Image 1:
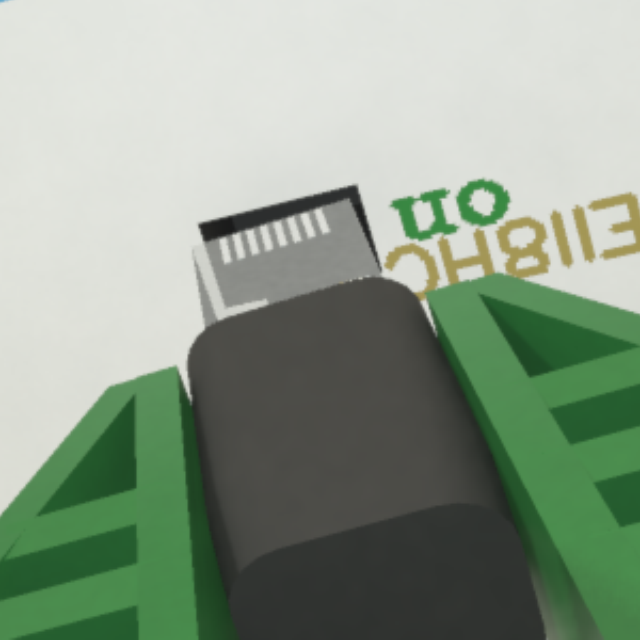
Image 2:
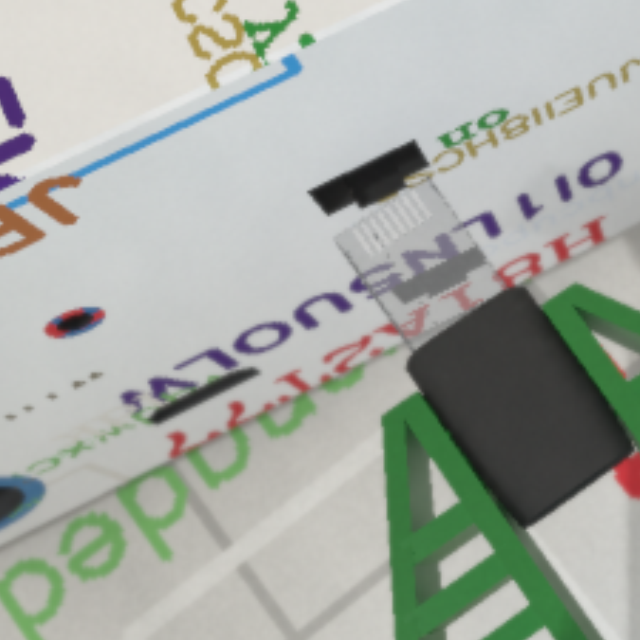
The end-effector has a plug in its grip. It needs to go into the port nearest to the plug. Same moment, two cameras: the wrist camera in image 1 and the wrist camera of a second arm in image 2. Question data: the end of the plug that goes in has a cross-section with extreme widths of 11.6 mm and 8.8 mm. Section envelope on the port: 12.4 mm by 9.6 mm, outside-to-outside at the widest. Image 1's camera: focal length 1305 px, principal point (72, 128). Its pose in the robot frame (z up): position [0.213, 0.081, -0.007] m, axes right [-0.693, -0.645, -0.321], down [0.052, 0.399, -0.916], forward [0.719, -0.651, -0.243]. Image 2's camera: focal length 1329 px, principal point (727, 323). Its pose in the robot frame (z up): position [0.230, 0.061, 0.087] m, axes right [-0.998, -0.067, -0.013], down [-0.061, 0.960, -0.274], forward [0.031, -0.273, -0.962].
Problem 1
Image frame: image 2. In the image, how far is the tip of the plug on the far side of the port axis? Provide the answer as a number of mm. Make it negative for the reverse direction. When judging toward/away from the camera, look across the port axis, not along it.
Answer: -1
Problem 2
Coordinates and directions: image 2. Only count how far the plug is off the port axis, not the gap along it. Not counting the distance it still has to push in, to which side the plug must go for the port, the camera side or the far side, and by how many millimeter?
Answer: To the far side, 1 mm.
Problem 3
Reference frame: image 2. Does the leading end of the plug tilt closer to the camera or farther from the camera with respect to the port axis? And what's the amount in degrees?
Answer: 7.1° closer
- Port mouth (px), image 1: (289, 247)
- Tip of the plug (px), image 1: (281, 259)
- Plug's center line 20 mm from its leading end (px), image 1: (330, 427)
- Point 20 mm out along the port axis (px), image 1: (281, 376)
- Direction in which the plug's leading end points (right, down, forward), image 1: [0.01, -0.39, 0.92]
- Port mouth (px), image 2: (370, 178)
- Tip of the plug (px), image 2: (386, 213)
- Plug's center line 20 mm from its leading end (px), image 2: (494, 367)
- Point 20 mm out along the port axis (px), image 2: (449, 337)
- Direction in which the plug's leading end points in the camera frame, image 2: [-0.59, -0.80, 0.10]
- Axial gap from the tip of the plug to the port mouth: 5 mm
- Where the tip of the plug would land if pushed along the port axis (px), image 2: (366, 174)
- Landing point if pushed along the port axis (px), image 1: (283, 232)
